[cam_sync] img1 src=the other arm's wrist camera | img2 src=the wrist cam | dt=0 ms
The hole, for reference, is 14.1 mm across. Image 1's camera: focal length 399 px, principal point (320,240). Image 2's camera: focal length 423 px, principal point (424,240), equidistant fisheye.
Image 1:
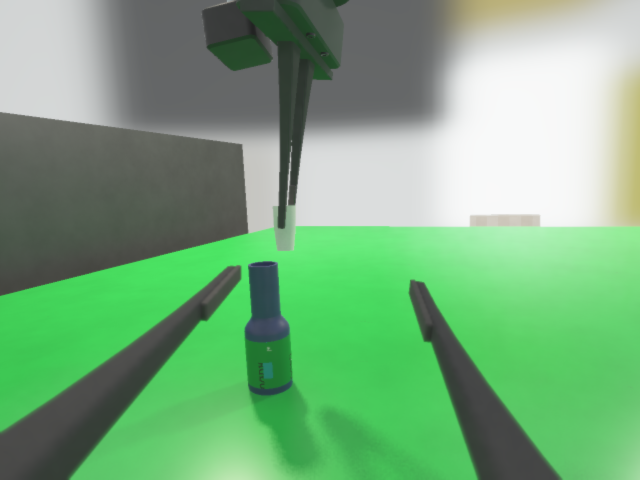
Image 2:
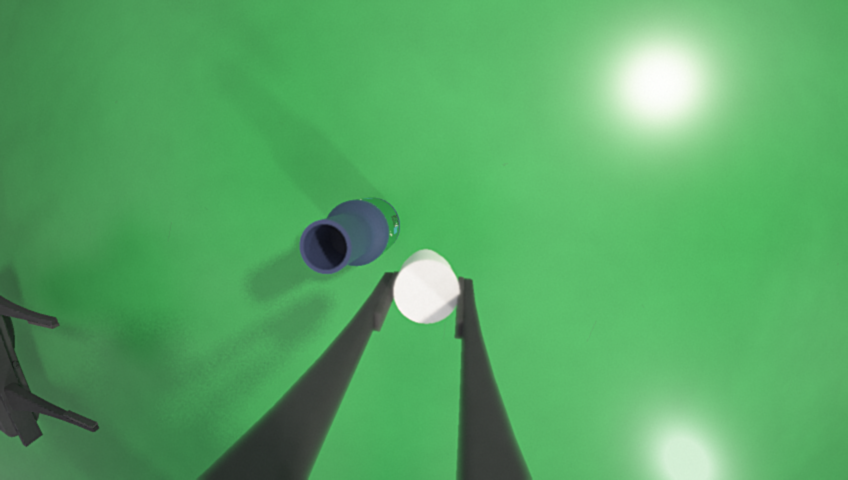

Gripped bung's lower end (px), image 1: (285,250)
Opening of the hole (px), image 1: (263,264)
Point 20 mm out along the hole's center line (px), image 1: (260,228)
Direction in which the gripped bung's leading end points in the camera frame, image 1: [0.02, 1.00, 0.06]
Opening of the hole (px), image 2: (324,247)
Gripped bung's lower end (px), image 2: (425,267)
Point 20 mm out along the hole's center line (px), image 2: (301,258)
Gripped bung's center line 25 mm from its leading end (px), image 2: (426,289)
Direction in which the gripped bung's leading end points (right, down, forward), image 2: [-0.01, -0.13, 0.99]
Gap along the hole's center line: 2.4 mm
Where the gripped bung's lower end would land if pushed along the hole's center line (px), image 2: (426,266)
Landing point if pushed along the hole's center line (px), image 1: (285,253)

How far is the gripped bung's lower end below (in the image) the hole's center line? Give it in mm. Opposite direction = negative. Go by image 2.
5.3

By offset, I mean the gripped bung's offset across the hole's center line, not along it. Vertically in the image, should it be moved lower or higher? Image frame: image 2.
Higher

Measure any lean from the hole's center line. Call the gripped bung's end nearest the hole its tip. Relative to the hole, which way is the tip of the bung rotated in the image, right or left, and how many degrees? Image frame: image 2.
Left, 5 degrees

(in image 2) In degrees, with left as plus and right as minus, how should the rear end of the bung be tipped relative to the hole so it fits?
+5°

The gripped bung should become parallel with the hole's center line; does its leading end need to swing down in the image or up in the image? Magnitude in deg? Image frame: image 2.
0°

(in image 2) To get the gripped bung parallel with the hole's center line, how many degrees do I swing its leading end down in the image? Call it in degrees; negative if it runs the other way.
0

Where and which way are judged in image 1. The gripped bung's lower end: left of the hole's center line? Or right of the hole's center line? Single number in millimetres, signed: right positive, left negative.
13.7
